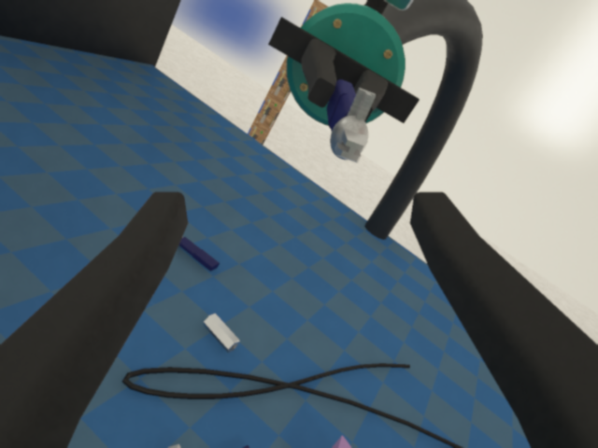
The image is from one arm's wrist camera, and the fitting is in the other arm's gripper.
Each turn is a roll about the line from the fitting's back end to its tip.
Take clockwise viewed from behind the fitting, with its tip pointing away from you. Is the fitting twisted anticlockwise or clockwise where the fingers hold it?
clockwise

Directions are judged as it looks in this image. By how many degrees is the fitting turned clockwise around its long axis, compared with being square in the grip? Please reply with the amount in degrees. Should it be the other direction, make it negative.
-8
